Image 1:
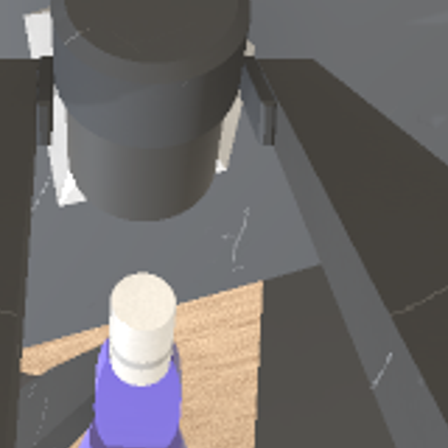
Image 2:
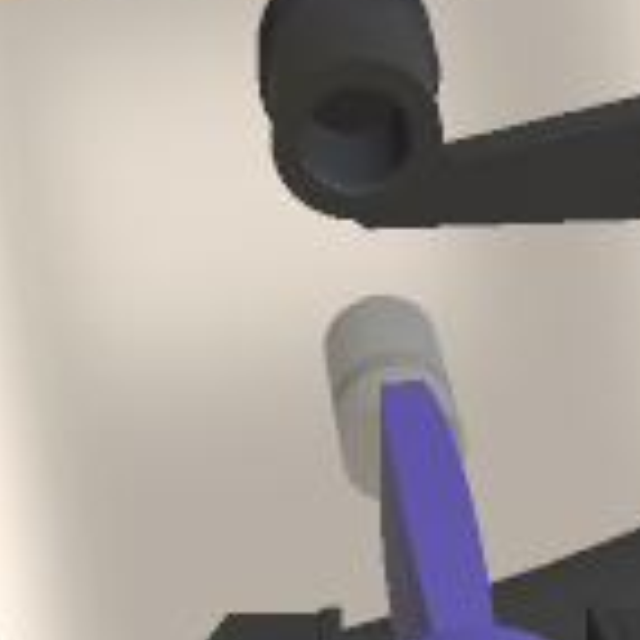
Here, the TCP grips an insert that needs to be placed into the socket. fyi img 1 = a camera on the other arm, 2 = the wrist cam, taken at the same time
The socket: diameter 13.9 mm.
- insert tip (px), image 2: (379, 342)
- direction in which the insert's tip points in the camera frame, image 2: [-0.09, -0.58, 0.81]
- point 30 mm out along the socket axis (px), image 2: (370, 248)
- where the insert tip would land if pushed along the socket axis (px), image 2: (356, 153)
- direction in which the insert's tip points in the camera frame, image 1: [-0.02, -0.71, -0.70]
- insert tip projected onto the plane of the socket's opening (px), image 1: (153, 155)
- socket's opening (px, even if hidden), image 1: (142, 155)
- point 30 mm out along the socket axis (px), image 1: (136, 252)
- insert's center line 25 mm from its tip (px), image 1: (139, 364)
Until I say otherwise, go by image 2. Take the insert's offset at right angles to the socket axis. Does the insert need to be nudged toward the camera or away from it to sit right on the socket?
Toward it
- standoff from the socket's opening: 49 mm
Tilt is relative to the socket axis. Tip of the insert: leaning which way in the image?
Left
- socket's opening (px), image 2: (357, 141)
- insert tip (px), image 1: (143, 301)
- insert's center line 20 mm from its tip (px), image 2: (403, 445)
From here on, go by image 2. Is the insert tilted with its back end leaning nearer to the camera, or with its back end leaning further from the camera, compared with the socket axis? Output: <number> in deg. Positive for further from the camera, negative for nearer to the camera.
0
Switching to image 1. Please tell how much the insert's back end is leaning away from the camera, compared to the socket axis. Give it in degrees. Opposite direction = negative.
-3
